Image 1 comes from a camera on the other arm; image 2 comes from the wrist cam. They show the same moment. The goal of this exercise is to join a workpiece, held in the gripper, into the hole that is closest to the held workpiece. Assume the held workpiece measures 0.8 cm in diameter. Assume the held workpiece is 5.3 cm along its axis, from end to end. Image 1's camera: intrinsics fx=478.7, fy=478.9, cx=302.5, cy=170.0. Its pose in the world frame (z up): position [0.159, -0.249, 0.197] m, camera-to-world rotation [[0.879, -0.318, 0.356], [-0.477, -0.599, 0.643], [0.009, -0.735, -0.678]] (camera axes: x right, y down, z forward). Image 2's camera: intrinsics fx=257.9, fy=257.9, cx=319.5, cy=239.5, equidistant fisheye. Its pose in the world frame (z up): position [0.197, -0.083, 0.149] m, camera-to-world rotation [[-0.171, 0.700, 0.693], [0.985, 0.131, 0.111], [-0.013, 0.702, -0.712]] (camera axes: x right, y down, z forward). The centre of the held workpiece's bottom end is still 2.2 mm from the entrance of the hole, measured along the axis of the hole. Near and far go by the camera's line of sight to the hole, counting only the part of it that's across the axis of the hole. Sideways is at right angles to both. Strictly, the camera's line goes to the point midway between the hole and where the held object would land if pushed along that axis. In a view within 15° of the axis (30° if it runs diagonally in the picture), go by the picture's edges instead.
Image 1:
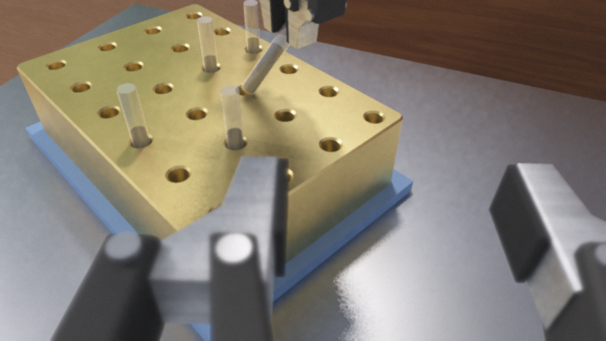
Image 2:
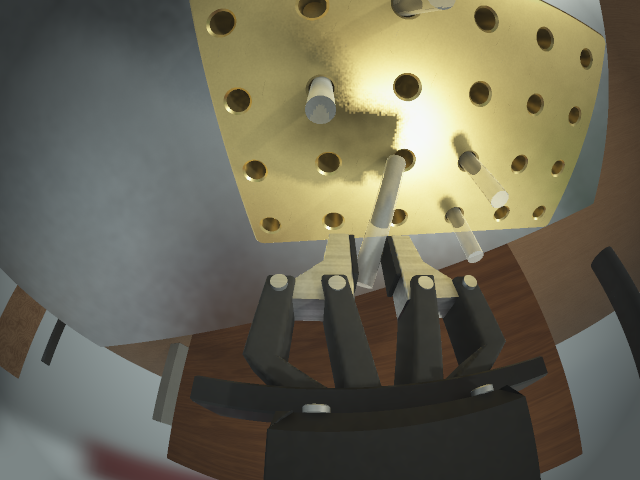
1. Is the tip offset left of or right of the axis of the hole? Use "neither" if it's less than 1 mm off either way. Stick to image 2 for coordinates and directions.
Left
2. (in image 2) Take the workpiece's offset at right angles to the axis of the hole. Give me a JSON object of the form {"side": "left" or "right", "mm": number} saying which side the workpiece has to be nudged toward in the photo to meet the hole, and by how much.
{"side": "right", "mm": 2}
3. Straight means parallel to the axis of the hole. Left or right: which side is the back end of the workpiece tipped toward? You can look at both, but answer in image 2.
Left
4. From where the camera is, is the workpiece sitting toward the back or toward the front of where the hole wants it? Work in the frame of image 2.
front
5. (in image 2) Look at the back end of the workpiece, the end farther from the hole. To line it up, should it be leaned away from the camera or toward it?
Toward it
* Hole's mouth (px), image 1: [245, 89]
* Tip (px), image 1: [247, 90]
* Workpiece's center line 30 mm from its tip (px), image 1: [278, 46]
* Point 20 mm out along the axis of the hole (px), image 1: [243, 56]
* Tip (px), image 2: [396, 160]
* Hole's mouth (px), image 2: [403, 160]
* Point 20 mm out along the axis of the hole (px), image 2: [416, 186]
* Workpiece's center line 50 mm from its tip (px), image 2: [363, 277]
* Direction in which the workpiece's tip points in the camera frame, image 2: [0.34, -0.90, 0.27]
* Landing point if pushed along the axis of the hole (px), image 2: [395, 158]
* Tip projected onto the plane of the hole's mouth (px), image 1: [248, 93]
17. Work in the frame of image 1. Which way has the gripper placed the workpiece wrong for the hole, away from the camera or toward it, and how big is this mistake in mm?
Toward the camera, 4 mm.
